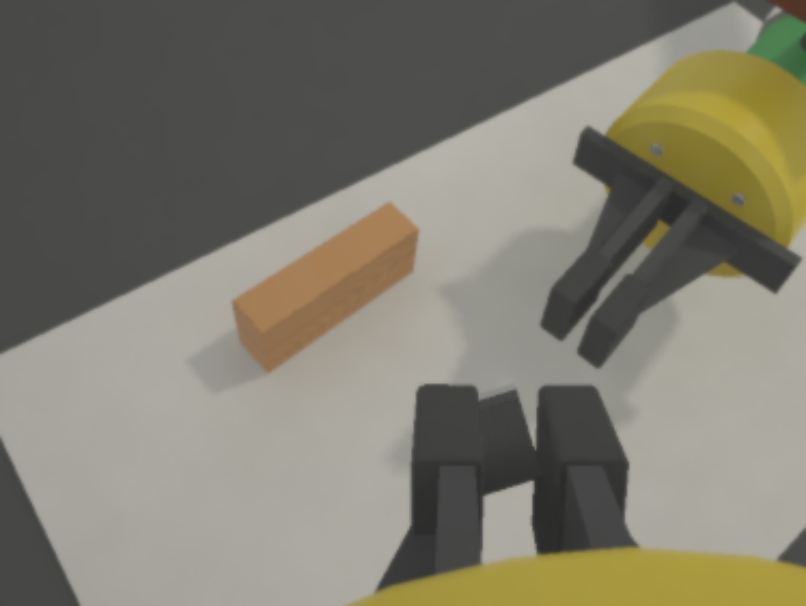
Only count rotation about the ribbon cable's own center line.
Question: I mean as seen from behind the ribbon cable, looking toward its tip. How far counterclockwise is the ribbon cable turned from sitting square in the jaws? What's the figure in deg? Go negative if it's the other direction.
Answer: 17.8
